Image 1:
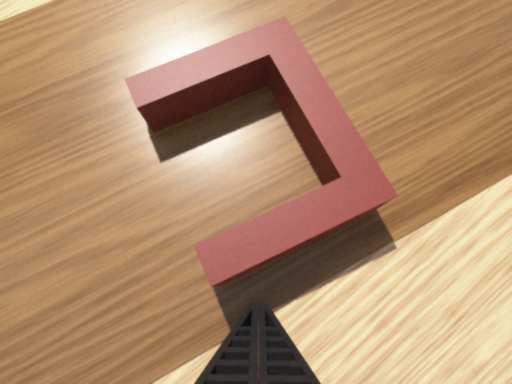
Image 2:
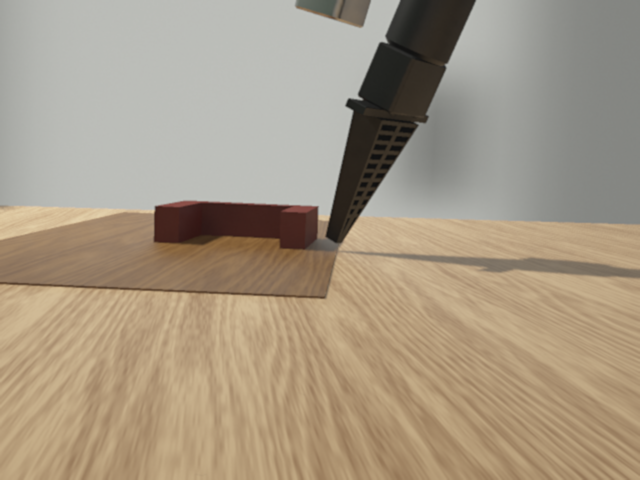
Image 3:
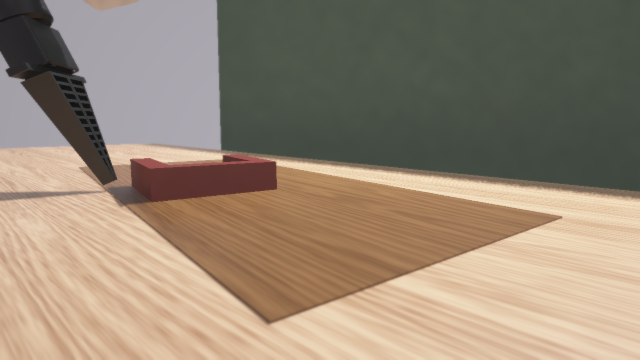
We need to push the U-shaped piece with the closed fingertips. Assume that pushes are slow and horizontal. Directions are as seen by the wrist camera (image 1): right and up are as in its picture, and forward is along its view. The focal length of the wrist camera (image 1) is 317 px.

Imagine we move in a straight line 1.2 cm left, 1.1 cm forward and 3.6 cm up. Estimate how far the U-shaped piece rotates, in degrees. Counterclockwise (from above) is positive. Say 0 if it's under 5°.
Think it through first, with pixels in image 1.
The push goes from (258, 314) to (234, 230).
In image 1, it goes mostly up.
The center of mass is at (271, 137). Projected to the push's height, it's at (271, 142).
The push's line passes left of the center of mass.
Pushing up, left of the center of mass, turns it clockwise.
Answer: -10

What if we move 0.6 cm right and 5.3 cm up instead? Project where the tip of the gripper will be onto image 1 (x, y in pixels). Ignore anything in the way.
(272, 195)
